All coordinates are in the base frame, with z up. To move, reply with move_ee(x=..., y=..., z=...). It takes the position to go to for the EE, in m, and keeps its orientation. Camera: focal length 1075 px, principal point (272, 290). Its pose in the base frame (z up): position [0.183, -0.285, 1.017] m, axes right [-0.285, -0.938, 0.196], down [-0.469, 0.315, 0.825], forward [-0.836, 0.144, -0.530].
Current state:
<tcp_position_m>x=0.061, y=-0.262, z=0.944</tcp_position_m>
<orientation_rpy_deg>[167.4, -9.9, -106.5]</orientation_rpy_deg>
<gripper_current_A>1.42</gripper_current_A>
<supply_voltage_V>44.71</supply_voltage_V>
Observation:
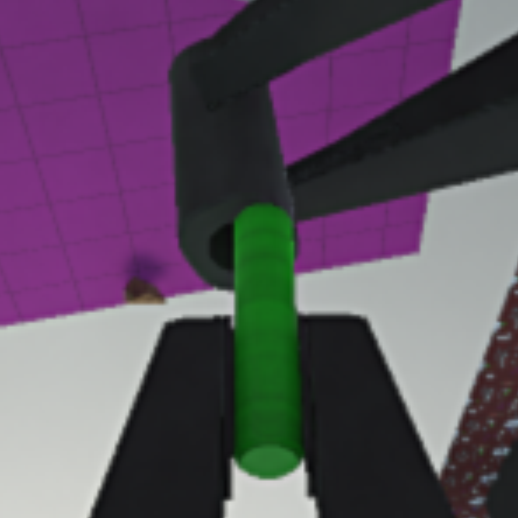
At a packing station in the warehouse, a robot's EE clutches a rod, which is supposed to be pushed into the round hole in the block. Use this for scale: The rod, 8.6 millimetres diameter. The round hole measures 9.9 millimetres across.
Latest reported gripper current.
1.42 A

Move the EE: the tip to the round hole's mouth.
move_ee(x=0.057, y=-0.257, z=0.944)
